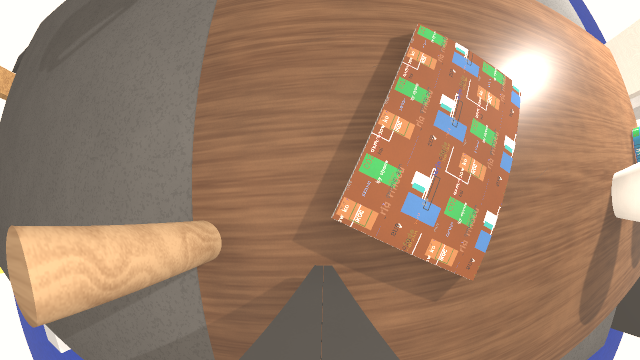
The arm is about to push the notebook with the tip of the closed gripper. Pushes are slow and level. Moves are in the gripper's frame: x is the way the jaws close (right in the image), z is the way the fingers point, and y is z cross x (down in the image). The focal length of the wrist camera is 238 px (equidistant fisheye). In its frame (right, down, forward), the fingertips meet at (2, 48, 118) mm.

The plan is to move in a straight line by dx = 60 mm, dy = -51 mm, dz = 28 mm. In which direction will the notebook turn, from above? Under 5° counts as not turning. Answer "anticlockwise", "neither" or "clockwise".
neither

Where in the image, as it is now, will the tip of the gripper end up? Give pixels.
(431, 163)

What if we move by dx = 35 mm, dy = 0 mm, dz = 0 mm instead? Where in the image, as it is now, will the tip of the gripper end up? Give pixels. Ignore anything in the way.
(389, 270)

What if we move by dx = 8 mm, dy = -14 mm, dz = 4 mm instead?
(340, 245)

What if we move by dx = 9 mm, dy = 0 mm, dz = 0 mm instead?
(340, 271)
